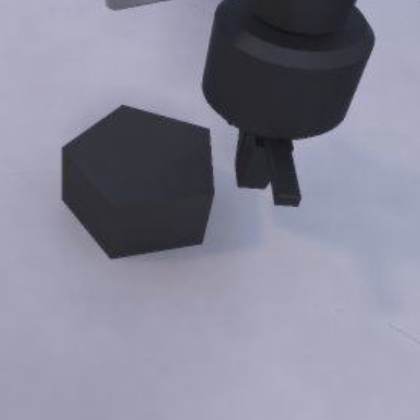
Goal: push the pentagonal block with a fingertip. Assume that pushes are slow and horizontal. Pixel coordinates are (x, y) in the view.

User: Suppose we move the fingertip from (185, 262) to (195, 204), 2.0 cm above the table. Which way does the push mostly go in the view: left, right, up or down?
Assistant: up

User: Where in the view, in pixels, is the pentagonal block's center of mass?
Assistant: (141, 180)

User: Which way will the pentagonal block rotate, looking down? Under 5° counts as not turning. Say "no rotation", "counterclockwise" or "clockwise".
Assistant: counterclockwise
